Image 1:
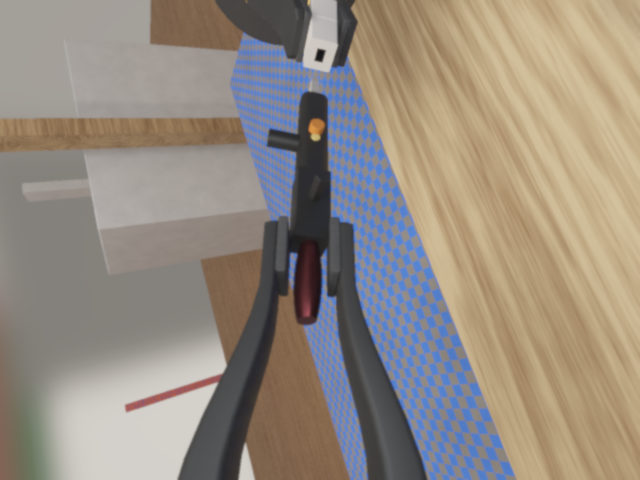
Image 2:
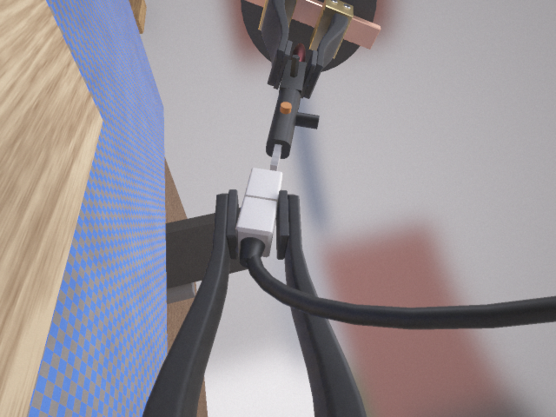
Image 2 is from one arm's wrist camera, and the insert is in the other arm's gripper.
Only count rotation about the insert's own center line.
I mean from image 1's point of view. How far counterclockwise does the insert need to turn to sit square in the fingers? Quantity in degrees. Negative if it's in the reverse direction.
+12

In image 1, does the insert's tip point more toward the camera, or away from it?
Away
